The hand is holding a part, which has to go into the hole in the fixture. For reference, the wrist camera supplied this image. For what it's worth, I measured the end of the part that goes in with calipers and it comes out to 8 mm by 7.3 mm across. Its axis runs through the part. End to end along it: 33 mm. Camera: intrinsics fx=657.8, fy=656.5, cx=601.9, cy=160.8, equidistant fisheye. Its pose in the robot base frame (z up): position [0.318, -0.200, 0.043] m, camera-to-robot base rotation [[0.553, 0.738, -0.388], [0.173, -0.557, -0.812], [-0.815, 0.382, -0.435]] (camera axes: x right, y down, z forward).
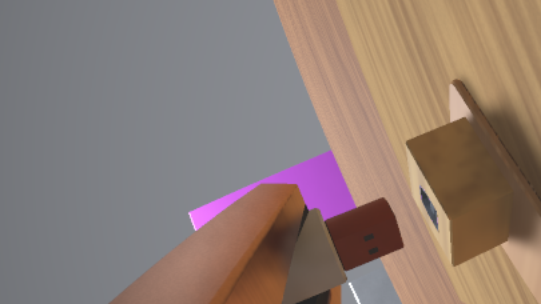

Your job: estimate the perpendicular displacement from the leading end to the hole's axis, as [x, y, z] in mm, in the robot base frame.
[-10.3, -20.1, 0.0]
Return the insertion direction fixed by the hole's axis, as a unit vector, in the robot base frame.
[0.00, 0.00, -1.00]
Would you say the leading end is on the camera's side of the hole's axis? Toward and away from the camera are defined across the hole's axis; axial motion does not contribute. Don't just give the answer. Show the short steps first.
Leading end at [393, 219], hole at [428, 206]
Gap along the axis ≈ 11.1 mm
Pushed straight in, it lands at [447, 195]
Its miss has a component of 21.7 px towards the camera
Scale that way ≈ 0.96 px/mm
Offset = 21.7 / 0.96 = 22.6 mm
Final answer: yes
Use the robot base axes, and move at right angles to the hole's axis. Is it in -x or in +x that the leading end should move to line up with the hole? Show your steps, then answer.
Move down in the image ≈ 0.6 mm, along [0.88, -0.48, 0.00]
Move away from the camera ≈ 22.6 mm, along [-0.48, -0.88, 0.00]
x: 0.6 × 0.88 + 22.6 × -0.48 = -10.3 mm
Final answer: -x
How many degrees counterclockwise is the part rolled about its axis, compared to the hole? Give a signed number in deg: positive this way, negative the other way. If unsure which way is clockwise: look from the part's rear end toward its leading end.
17
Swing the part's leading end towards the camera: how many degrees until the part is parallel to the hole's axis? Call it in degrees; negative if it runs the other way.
-1
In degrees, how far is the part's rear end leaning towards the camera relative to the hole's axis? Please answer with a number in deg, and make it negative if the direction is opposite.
-1
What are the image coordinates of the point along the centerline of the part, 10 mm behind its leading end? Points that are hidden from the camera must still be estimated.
[343, 239]
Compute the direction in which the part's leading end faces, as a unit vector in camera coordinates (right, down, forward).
[0.84, -0.35, 0.41]
